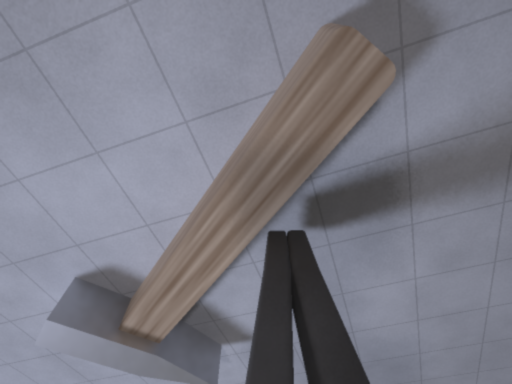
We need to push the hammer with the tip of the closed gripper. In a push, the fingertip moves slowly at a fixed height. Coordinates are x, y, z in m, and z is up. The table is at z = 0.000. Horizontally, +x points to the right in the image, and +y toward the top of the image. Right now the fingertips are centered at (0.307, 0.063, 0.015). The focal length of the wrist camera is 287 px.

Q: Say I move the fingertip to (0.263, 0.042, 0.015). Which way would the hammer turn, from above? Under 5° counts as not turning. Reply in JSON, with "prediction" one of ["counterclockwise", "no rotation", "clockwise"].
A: {"prediction": "counterclockwise"}
